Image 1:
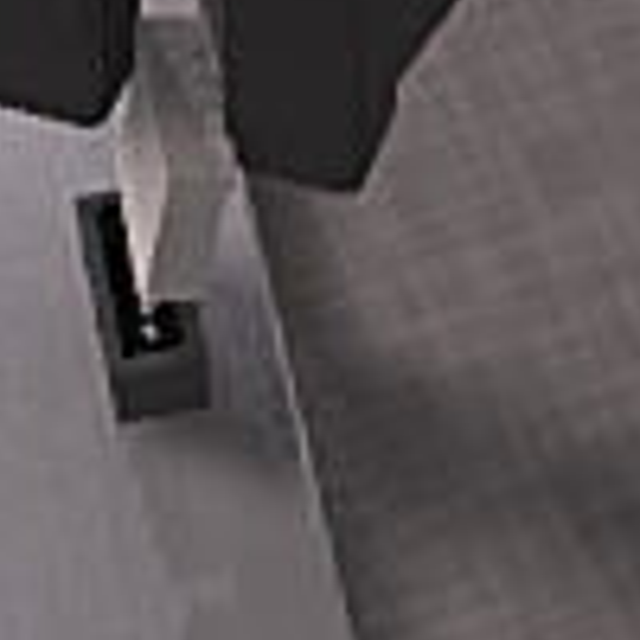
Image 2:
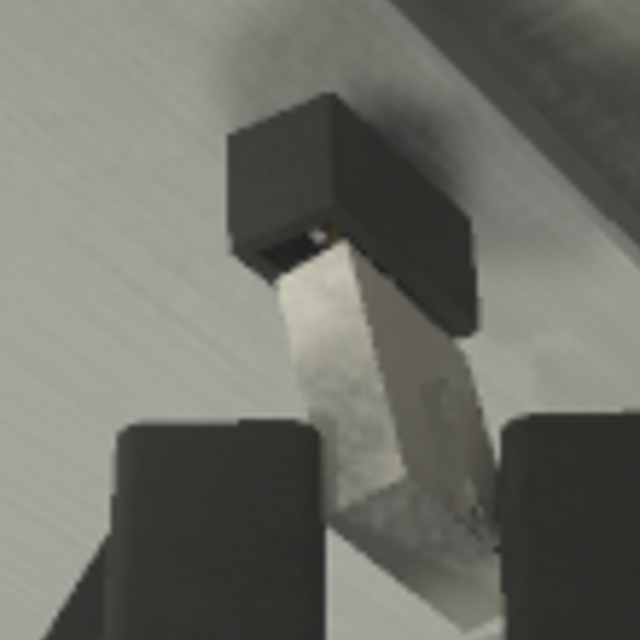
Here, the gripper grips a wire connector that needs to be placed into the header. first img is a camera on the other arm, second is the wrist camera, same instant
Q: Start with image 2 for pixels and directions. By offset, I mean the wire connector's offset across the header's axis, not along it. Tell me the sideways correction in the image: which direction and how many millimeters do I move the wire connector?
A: Left, 0.7 mm

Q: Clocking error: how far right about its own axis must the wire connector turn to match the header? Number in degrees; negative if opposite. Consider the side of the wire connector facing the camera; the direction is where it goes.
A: -1.2

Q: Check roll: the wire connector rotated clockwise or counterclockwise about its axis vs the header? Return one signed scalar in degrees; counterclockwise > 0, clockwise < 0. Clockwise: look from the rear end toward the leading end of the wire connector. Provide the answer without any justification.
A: -1.2

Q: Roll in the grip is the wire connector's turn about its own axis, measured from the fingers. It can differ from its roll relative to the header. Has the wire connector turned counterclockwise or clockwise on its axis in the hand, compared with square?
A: Counterclockwise

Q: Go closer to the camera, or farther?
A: Farther.

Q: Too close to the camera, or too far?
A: Too close.

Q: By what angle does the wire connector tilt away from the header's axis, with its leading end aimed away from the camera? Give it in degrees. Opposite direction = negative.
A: +7.8

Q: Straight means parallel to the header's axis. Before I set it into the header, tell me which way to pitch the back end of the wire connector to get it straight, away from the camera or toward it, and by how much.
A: Away from the camera by 7.8°

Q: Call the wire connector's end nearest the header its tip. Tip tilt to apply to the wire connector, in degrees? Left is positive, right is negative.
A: -8.3°

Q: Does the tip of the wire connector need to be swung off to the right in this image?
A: Yes.
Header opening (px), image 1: [139, 276]
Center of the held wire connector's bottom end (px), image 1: [156, 231]
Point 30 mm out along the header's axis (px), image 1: [111, 56]
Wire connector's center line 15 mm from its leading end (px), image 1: [182, 111]
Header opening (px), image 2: [358, 291]
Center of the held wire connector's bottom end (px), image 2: [372, 314]
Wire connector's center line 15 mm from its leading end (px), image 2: [429, 530]
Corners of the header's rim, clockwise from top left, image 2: [256, 252], [330, 222], [455, 327], [384, 354]
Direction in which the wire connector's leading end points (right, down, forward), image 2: [-0.22, -0.71, 0.67]
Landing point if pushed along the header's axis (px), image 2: [369, 267]
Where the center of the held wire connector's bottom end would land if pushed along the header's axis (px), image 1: [159, 252]
